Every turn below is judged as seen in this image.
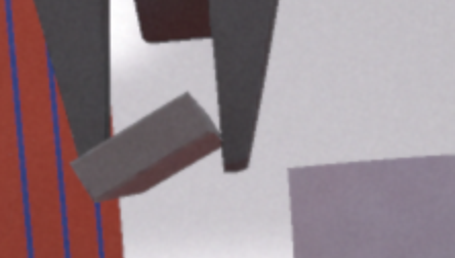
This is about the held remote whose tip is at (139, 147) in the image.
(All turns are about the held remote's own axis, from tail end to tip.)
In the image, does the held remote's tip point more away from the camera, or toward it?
Toward

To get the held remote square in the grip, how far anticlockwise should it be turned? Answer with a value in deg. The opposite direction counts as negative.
-26.0
